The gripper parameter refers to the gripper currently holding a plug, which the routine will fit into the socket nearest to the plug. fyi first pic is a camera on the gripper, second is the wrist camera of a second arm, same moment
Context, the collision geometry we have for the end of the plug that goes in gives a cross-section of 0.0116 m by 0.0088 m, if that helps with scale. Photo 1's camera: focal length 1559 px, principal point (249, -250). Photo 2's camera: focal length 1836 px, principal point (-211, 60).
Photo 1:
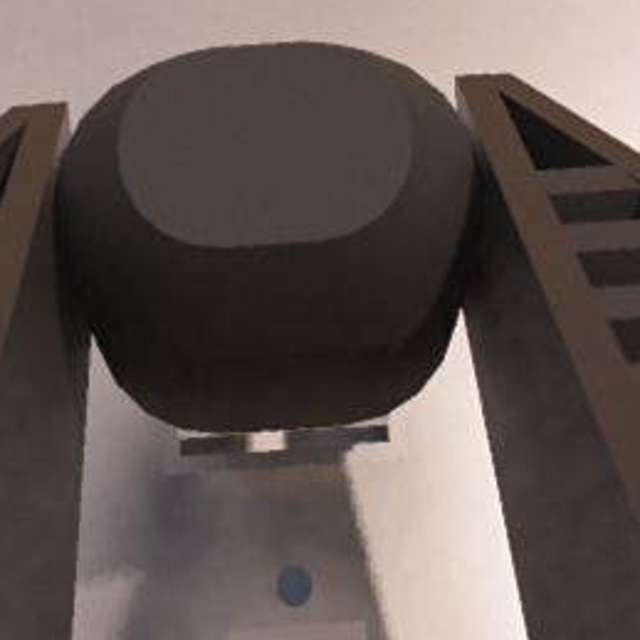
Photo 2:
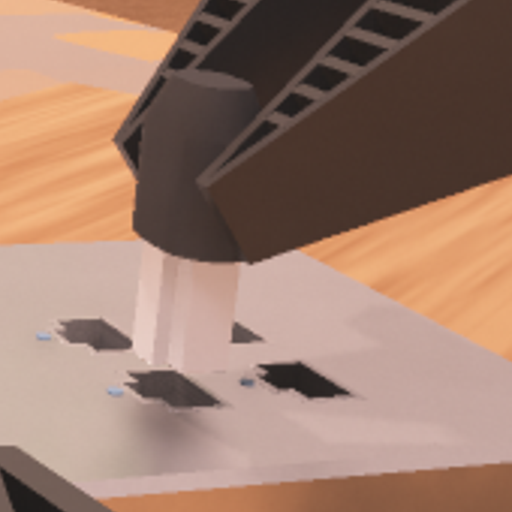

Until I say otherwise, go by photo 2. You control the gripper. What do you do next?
It's lined up and straight, so push it straight in.
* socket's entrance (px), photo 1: (281, 384)
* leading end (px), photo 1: (280, 370)
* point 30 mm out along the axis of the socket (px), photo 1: (270, 220)
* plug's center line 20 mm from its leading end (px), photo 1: (273, 265)
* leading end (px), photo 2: (179, 356)
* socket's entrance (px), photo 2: (174, 388)
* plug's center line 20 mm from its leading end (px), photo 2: (197, 204)
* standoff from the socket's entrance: 4.3 mm
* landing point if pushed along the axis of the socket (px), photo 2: (175, 388)
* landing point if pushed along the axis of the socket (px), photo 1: (281, 388)
